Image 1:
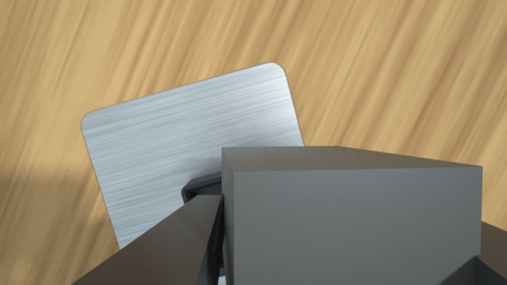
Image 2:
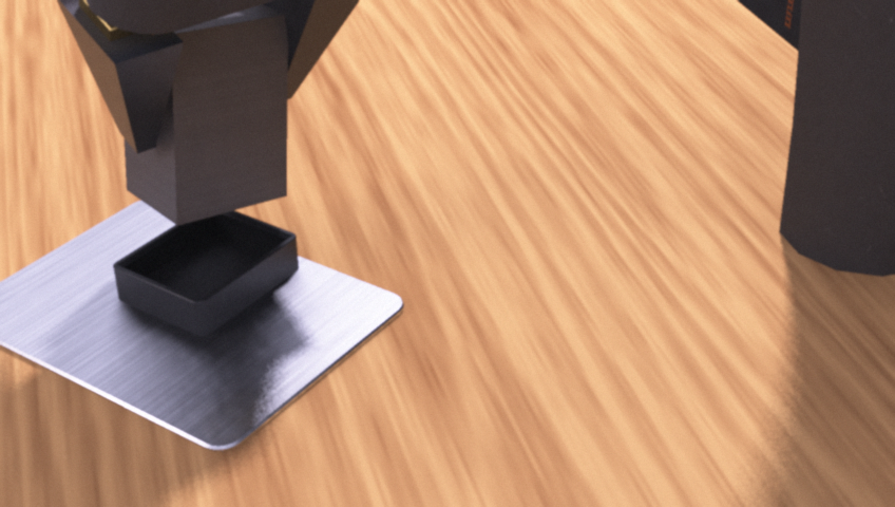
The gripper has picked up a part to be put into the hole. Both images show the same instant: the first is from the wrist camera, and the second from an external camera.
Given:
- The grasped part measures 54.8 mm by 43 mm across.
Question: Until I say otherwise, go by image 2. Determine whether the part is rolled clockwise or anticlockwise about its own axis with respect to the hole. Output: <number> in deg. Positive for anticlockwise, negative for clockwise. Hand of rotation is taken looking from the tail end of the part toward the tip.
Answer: -15
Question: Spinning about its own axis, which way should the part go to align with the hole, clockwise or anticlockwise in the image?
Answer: It should go anticlockwise.
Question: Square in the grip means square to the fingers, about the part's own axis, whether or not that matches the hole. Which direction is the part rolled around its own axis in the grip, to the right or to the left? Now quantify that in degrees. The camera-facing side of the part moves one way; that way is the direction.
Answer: 0 degrees
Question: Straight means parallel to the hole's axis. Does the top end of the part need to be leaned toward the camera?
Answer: Yes
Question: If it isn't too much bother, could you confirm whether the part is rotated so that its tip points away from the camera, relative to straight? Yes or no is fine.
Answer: No
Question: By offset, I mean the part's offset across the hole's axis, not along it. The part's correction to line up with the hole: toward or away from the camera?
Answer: Toward
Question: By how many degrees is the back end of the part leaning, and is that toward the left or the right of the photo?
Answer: 5°, toward the right.
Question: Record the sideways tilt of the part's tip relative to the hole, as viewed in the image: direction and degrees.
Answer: Left, 5°
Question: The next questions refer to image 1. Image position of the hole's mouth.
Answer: (252, 219)
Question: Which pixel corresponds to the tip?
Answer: (280, 192)
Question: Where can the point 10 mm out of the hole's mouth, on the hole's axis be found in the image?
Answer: (252, 225)
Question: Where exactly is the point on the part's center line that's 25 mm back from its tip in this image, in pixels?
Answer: (294, 205)
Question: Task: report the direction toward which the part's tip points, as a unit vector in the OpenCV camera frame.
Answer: [-0.13, -0.04, 0.99]
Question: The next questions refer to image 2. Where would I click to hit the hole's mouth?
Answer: (205, 249)
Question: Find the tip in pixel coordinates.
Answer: (207, 193)
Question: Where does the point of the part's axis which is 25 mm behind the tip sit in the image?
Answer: (205, 140)
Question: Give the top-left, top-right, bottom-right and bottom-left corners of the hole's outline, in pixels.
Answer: (122, 264), (212, 207), (287, 236), (198, 296)
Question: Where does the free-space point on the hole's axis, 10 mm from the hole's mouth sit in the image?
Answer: (203, 230)
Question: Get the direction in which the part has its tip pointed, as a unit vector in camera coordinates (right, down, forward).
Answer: [-0.06, 0.89, 0.44]
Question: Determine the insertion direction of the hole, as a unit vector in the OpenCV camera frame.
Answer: [0.01, 0.84, 0.55]
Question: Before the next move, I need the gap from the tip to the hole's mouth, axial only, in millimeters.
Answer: 15.0
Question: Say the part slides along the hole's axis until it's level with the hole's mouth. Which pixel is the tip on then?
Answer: (210, 222)
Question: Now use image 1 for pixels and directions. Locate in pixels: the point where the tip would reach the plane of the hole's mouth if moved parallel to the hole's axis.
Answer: (278, 185)
